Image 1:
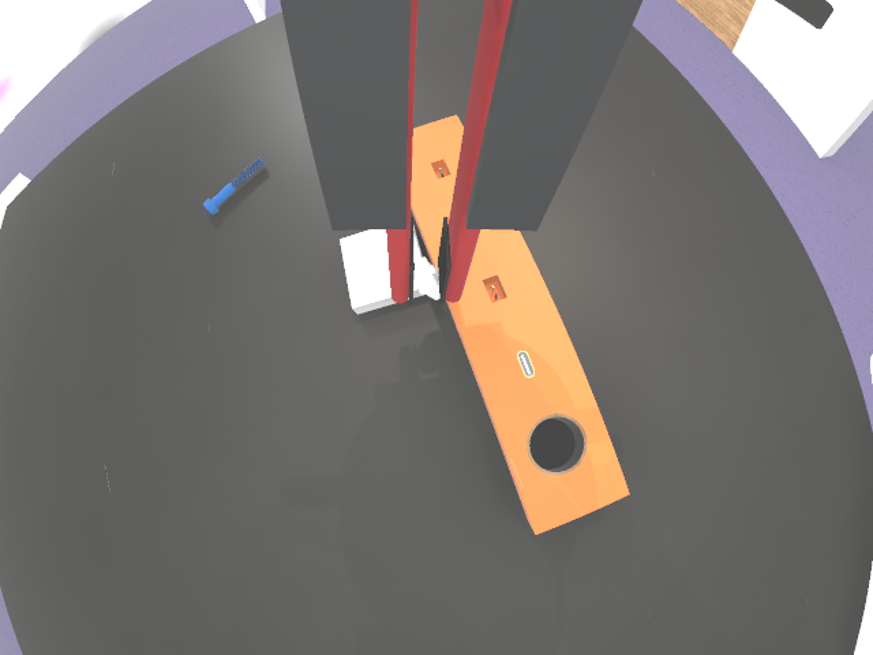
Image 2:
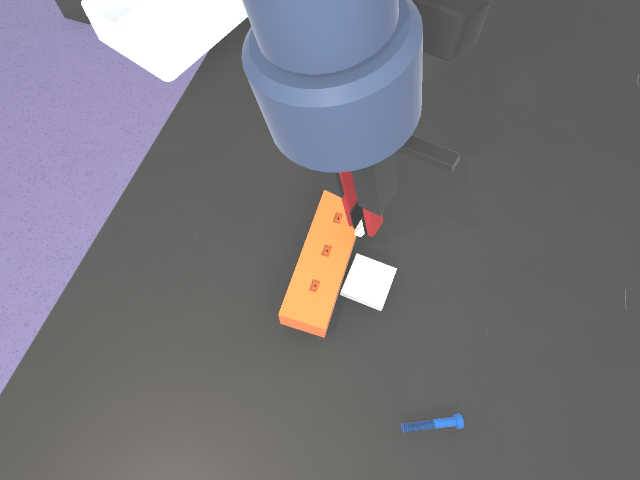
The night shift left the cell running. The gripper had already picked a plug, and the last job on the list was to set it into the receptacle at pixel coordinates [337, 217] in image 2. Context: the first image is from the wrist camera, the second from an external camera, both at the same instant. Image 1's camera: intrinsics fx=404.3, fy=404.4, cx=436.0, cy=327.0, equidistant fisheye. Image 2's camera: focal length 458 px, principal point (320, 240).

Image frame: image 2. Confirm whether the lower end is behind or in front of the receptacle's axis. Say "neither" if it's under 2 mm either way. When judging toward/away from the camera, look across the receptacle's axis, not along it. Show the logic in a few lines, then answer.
Image 2: lower end at (358, 230), receptacle at (337, 217)
Image 1: lower end at (438, 285), receptacle at (494, 288)
Let g be the gap along the axis, d the offset away from image 2's camera, and s the offset to the right in image 2
s ≈ 17.1 mm
In image 2 it looks -7.9 mm out along the axis: 0.47 g + 0.88 d - 0.05 s = -7.9
In image 1 it looks 0.0 mm out along the axis: 0.36 g - 0.79 d - 0.5 s = 0.0
Solving: g = 2.8 mm, d = -9.5 mm
Answer: In front
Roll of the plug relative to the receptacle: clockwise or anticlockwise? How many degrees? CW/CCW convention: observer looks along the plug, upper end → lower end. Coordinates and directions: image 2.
3 degrees anticlockwise
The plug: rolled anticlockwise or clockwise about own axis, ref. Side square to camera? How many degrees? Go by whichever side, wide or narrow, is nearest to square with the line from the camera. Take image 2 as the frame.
26 degrees anticlockwise
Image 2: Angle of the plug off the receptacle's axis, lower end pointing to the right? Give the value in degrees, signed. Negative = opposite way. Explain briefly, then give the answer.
Lower end at (358, 230)
10 mm back along its center line: (363, 225)
If it were straight, that would be at (360, 224)
The difference has a component of 3.7 px to the right
At about 1.38 px/mm, that's 3.7 / 1.38 = 2.7 mm
Its upper end leans asin(2.7 / 10) = 16° that way, so its lower end points to the left
Answer: -16
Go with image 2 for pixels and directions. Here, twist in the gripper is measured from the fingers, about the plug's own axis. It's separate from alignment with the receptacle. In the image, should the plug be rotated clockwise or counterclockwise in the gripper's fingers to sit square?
clockwise
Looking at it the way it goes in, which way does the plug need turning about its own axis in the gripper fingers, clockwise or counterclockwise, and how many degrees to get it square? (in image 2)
22° clockwise
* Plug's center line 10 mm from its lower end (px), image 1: (427, 278)
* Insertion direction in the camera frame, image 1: [0.12, 0.27, 0.95]
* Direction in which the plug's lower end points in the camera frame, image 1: [0.35, 0.14, 0.92]
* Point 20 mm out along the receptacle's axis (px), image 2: (339, 205)
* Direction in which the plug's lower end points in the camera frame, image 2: [-0.28, 0.36, 0.89]
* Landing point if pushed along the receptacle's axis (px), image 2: (358, 232)
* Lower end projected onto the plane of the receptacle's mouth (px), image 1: (439, 288)
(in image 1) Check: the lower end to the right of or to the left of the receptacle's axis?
Left
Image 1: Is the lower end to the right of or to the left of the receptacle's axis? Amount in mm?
19.5 mm left
